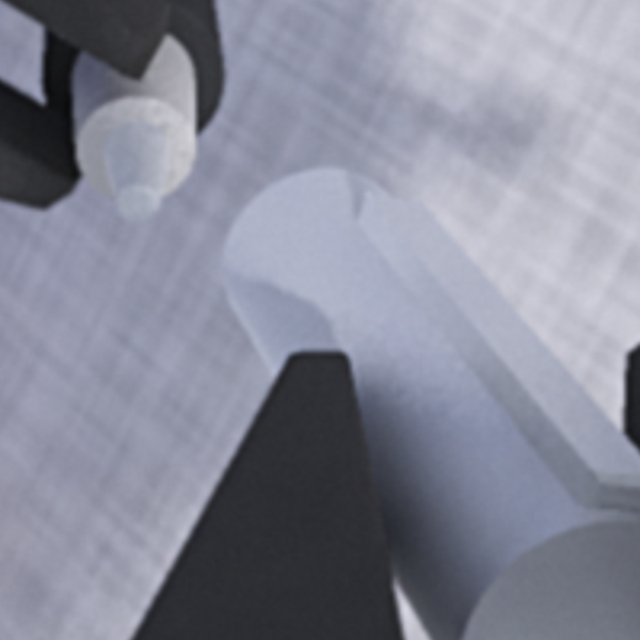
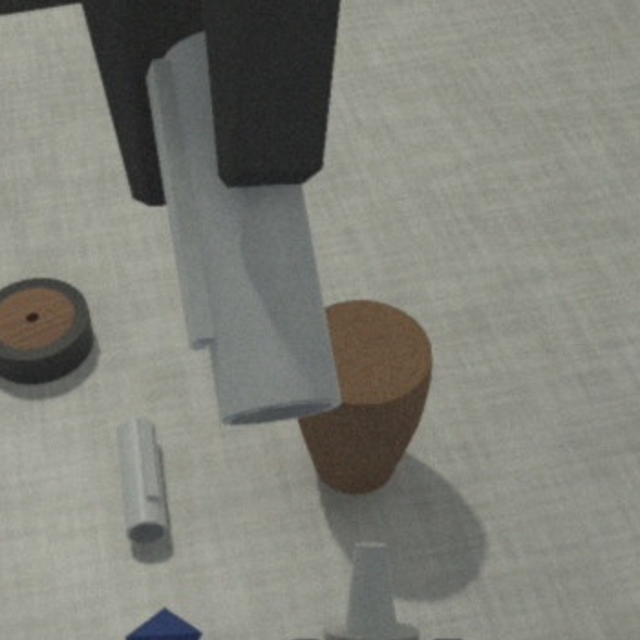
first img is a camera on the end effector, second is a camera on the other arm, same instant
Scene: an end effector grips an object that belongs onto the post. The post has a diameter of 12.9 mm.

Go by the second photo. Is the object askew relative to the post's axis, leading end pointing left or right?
right

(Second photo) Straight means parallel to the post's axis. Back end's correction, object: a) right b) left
a

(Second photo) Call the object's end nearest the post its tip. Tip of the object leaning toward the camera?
Yes

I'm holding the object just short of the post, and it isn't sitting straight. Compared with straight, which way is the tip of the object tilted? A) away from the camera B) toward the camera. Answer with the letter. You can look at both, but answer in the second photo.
B

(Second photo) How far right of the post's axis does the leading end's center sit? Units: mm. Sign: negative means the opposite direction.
-11.3

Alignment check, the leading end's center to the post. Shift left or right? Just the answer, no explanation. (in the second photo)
right

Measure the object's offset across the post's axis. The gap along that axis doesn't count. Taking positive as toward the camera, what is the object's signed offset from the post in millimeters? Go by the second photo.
-9.7 mm
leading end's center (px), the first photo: [313, 254]
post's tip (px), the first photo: [138, 202]
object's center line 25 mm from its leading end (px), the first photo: [422, 409]
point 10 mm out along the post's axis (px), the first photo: [140, 258]
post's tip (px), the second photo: [370, 544]
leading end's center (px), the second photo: [281, 413]
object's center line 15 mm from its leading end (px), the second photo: [262, 304]
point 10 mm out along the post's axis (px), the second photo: [370, 462]
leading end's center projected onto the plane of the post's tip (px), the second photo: [281, 532]
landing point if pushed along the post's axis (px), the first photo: [295, 166]

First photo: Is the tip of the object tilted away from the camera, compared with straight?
Yes

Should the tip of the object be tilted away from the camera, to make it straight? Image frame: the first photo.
No
